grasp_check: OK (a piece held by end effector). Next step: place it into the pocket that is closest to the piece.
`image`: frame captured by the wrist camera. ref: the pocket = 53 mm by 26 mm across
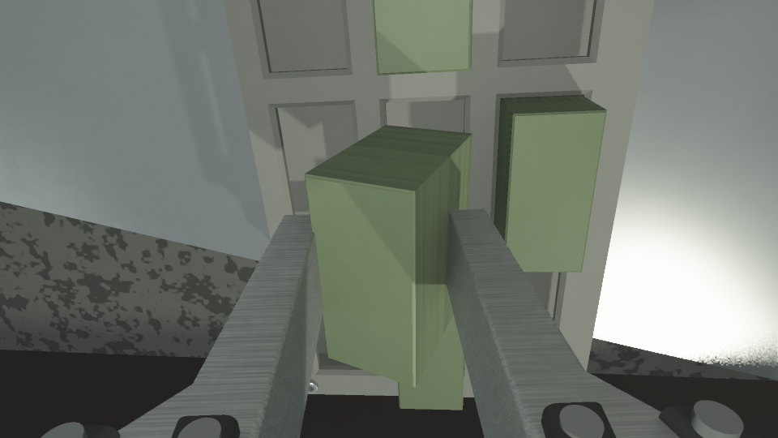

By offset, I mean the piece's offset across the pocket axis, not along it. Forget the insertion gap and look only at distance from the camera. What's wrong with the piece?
Too far from the camera.
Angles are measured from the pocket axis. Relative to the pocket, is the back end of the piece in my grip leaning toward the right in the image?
No
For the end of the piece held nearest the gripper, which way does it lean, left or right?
left
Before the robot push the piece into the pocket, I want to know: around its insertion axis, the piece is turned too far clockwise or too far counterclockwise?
Too far clockwise
